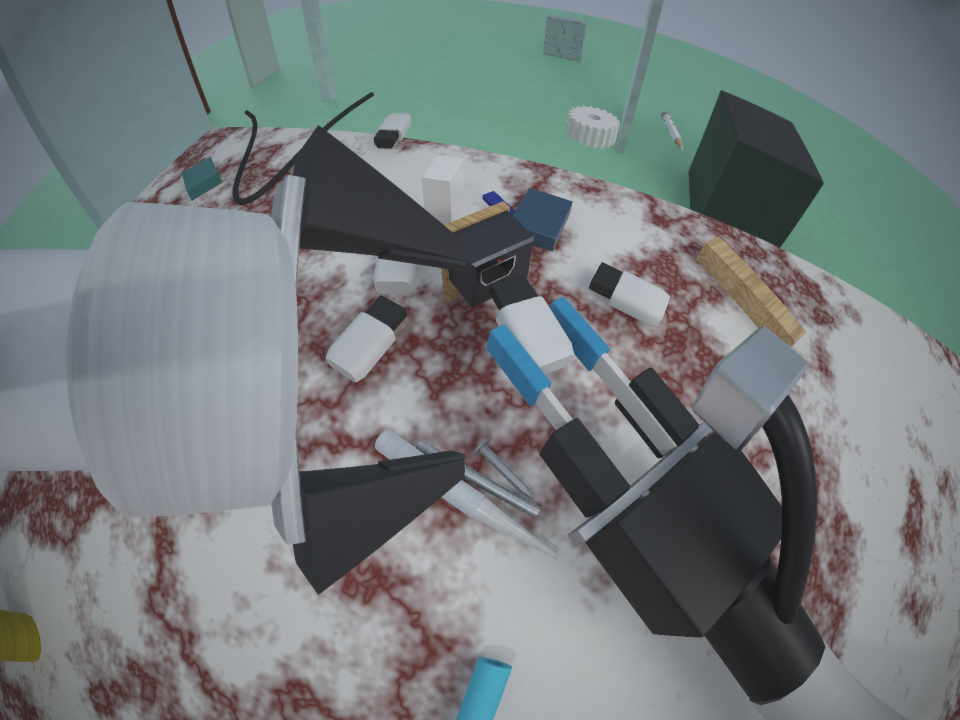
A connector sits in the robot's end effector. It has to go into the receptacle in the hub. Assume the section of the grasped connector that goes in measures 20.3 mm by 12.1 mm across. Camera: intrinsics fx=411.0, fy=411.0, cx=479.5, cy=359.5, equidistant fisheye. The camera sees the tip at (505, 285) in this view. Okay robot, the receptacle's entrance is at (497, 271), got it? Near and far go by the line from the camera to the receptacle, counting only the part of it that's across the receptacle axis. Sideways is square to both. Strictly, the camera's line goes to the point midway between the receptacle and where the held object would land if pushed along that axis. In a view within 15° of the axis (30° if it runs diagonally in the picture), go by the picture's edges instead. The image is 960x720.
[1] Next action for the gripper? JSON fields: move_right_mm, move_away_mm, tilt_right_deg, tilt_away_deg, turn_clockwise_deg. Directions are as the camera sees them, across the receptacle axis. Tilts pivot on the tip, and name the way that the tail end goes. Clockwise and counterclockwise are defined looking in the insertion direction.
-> {"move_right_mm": 1.9, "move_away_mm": -2.9, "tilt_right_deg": 9, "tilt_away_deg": 1, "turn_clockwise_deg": -6}
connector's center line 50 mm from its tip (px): (550, 362)
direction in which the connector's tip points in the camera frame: [-0.42, -0.82, 0.39]
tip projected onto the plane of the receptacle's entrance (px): (497, 276)
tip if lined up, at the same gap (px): (506, 281)
